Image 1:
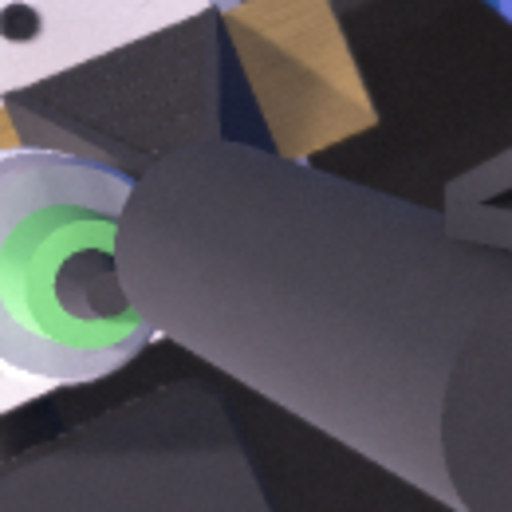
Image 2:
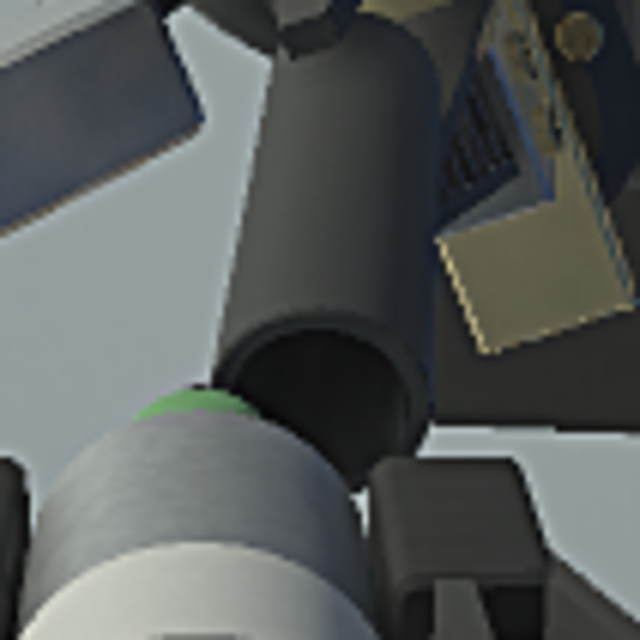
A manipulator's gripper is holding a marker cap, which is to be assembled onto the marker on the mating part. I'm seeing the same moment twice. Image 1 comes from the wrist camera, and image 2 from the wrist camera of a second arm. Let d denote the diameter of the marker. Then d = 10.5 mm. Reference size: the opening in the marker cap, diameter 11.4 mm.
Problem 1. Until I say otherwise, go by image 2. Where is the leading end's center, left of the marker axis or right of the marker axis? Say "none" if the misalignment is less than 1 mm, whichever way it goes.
right
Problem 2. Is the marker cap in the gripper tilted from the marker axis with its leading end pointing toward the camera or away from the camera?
away
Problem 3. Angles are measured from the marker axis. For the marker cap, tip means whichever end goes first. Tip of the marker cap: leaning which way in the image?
Left
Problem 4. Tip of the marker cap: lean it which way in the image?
Right
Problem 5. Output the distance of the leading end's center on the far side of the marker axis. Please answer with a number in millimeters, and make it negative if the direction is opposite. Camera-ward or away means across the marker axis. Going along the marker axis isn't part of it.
1.2
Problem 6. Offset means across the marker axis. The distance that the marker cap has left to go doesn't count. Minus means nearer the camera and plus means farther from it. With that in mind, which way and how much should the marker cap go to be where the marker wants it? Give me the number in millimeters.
-1.2 mm
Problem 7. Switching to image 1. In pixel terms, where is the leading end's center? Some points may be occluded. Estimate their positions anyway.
(210, 241)
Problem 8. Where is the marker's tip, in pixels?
(109, 294)
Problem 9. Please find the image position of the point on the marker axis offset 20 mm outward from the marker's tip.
(164, 322)
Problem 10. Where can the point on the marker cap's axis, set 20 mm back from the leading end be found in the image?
(331, 297)
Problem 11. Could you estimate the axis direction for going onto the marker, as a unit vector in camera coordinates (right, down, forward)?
[-0.34, 0.03, 0.94]
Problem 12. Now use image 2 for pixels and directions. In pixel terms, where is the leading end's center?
(320, 407)
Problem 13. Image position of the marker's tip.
(199, 408)
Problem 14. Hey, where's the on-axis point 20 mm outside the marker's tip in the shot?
(199, 299)
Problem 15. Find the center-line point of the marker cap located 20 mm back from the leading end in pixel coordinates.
(336, 255)
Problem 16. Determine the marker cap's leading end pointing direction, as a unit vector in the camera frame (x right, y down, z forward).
[-0.11, 0.35, -0.93]
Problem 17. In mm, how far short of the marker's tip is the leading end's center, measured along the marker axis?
1.8 mm
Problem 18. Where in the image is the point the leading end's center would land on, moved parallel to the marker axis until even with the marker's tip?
(321, 418)
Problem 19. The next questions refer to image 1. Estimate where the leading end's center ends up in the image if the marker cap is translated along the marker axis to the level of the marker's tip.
(205, 239)
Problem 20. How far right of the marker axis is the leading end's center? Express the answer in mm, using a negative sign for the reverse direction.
6.7
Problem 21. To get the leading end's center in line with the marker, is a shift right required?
no
